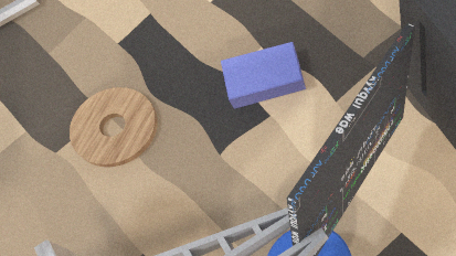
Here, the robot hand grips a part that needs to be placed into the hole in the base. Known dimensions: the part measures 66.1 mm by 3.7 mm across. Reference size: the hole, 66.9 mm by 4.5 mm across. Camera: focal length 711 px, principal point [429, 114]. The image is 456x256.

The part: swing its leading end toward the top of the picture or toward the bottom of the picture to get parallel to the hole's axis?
Down

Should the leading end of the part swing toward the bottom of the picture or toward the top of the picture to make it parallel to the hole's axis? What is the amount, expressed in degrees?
Down, 20°

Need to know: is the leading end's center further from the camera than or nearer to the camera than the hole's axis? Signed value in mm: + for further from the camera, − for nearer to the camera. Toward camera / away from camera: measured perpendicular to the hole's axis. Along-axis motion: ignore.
0

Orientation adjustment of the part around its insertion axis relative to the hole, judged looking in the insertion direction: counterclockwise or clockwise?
clockwise

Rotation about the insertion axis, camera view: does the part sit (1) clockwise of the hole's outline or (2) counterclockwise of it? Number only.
2

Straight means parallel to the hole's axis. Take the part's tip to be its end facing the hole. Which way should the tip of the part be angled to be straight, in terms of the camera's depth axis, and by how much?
Toward the camera, 25°

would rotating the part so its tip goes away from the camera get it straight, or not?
no

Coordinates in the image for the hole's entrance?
[423, 62]

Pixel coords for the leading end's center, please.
[405, 73]

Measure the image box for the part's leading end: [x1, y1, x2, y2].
[396, 22, 415, 117]

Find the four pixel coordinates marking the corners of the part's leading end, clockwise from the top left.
[407, 22], [415, 26], [403, 117], [396, 114]

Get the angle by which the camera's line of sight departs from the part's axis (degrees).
54°

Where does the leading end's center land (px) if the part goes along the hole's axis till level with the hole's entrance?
[423, 62]

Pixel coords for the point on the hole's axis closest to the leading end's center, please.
[405, 74]

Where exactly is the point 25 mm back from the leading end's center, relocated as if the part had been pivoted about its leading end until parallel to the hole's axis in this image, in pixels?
[358, 102]
